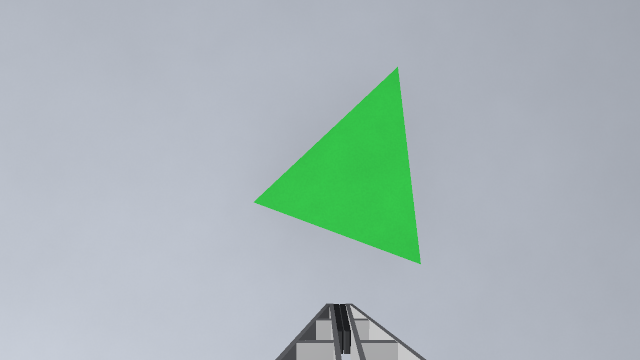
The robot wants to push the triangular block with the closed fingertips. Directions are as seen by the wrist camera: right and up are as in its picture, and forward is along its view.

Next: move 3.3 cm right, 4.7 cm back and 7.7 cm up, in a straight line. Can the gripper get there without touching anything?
Yes.

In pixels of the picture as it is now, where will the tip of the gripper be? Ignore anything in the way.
(467, 107)
